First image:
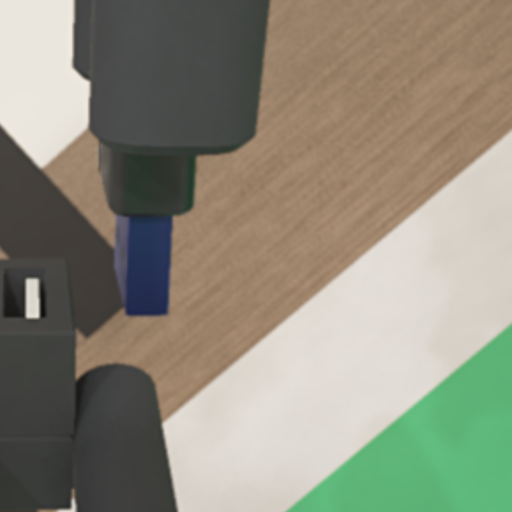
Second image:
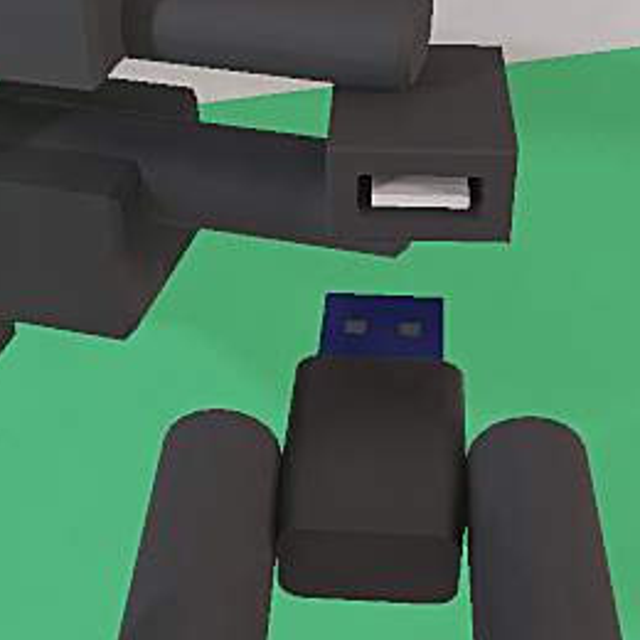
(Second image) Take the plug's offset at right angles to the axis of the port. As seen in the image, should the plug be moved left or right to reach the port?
Right
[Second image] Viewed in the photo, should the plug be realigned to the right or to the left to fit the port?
Right
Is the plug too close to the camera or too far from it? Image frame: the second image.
Too far
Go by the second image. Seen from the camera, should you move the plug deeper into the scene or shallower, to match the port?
Shallower
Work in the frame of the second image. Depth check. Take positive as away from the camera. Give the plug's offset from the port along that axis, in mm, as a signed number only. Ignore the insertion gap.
+12.7
